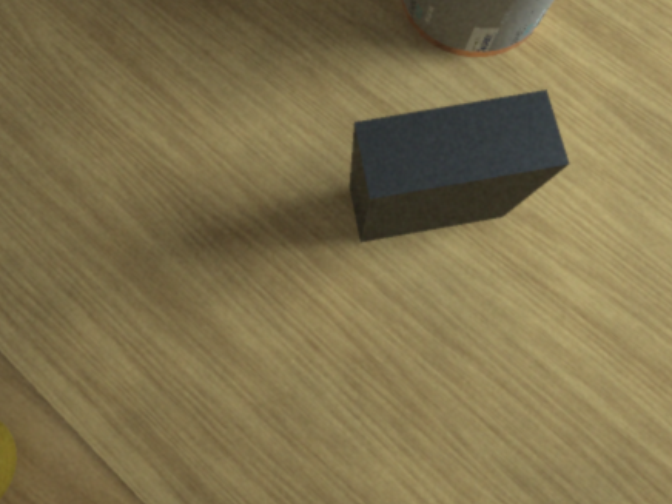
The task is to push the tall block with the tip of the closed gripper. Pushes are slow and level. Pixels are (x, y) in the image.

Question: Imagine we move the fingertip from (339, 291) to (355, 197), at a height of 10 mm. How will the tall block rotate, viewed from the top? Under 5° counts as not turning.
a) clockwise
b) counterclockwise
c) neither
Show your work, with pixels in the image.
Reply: In the image, it goes mostly up.
The center of mass is at (440, 177). Projected to the push's height, it's at (429, 195).
The push's line passes left of the center of mass.
Pushing up, left of the center of mass, turns it clockwise.
Answer: a
